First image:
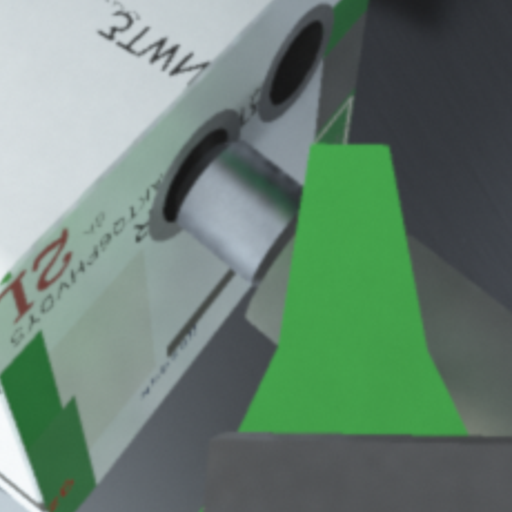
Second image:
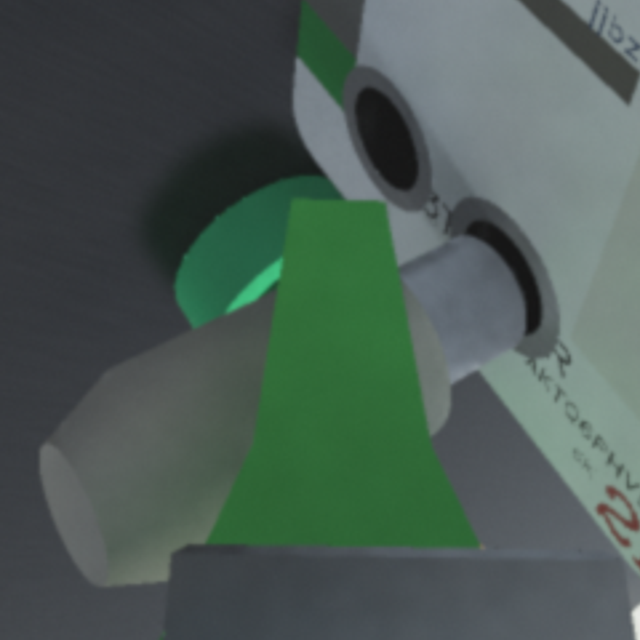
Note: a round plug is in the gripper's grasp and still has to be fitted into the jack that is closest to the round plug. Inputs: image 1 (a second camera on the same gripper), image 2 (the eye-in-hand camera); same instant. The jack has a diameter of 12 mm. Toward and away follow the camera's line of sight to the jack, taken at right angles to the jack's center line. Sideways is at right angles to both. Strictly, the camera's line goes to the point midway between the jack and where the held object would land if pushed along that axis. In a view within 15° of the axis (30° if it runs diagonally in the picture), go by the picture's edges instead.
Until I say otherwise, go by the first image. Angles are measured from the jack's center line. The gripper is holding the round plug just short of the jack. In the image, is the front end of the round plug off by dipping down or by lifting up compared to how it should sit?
up

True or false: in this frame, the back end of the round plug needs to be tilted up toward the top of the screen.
True

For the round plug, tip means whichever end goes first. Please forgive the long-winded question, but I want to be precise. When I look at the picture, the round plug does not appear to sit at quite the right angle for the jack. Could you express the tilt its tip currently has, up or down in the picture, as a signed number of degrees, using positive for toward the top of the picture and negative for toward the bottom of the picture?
+6°

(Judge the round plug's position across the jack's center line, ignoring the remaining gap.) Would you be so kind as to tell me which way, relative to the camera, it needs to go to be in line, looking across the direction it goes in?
Away from the camera

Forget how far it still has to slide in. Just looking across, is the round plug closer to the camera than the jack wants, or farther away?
closer

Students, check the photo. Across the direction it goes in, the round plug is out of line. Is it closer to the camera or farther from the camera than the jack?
Closer

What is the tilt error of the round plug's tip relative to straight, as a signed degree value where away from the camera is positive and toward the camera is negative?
-5°
